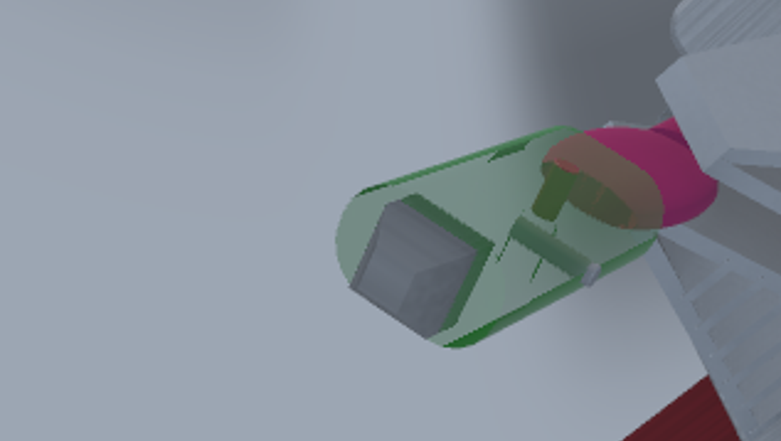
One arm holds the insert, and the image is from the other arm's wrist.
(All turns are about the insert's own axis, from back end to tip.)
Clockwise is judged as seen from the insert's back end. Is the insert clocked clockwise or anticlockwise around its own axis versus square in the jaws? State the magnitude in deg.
clockwise, 21°

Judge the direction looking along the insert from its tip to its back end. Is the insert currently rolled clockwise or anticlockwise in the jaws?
anticlockwise

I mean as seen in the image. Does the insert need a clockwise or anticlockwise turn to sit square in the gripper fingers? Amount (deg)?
clockwise, 21°

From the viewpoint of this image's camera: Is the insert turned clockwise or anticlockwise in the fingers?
anticlockwise
